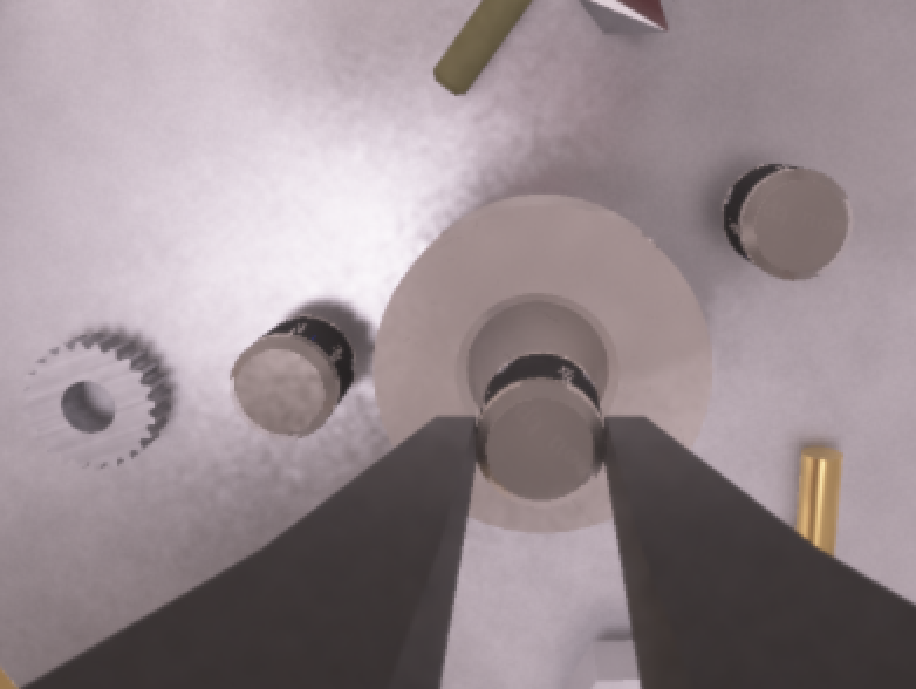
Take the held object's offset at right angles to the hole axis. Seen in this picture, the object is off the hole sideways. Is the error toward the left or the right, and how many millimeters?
Toward the right, 0.7 mm

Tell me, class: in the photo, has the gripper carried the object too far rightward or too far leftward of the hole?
It has carried it too far rightward.

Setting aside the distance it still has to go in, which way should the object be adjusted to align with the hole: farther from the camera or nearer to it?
Nearer

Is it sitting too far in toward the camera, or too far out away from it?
Too far out away from it

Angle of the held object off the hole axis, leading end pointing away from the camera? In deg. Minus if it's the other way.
0
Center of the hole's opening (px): (537, 373)
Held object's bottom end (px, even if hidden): (541, 404)
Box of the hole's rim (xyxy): [466, 303, 608, 441]
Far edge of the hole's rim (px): (537, 442)
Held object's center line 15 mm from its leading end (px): (540, 429)
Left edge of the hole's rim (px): (465, 373)
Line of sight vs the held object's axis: 17°
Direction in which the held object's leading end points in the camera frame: [0.01, -0.23, 0.97]
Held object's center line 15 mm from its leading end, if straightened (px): (541, 429)
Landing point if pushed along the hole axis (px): (541, 389)
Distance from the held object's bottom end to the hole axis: 3.3 mm
